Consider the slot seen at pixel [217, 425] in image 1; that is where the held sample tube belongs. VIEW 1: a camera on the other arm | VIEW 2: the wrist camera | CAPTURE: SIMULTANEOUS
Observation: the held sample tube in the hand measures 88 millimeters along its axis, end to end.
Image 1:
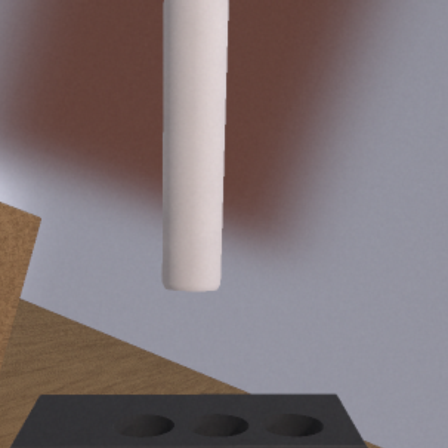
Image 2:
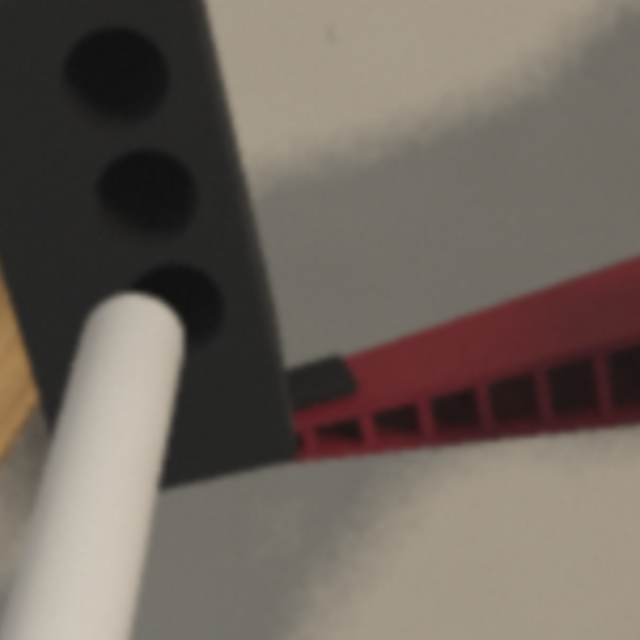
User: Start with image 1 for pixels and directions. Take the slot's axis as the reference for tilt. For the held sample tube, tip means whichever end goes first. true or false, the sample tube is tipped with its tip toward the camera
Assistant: true
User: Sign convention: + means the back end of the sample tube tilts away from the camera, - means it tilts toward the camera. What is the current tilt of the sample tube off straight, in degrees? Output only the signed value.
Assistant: +6
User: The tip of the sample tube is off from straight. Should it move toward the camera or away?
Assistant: away
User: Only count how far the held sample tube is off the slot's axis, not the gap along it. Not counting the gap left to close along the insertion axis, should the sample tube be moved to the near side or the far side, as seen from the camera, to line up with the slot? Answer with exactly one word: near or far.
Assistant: near
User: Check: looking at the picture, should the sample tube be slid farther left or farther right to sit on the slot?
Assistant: Farther right
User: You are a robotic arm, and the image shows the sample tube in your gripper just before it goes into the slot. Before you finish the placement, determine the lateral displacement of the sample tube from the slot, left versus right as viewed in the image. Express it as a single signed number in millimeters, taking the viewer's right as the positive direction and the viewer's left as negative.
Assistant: -5.0 mm
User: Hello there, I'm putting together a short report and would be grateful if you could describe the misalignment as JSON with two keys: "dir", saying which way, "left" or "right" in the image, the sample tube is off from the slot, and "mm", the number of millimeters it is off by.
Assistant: {"dir": "left", "mm": 5.0}
